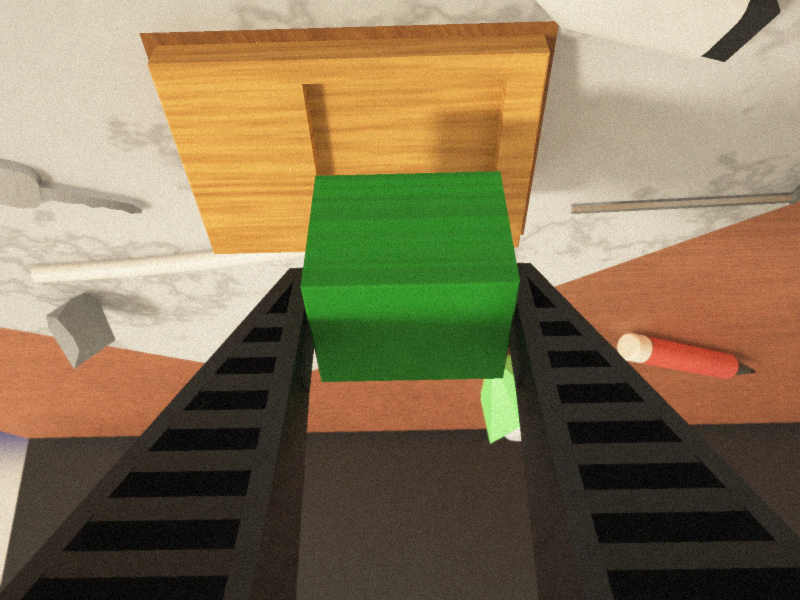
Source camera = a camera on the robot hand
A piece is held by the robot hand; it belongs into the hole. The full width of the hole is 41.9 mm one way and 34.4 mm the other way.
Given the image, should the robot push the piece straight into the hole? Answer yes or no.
Yes. It's lined up and straight, so guide it straight in.
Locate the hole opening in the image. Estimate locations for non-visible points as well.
[405, 151]
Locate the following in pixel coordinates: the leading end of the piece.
[408, 225]
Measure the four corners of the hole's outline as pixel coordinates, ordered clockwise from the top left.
[301, 84], [507, 78], [492, 207], [322, 212]
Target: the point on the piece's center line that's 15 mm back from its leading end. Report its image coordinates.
[409, 280]
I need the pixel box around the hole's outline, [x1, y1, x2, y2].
[301, 78, 507, 212]
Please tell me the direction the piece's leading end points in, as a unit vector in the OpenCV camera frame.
[-0.01, -0.76, 0.65]
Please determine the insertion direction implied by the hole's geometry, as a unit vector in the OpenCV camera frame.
[-0.01, -0.76, 0.65]
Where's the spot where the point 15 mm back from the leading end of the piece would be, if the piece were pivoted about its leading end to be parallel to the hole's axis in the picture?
[409, 280]
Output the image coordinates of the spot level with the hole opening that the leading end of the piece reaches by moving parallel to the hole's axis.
[407, 155]
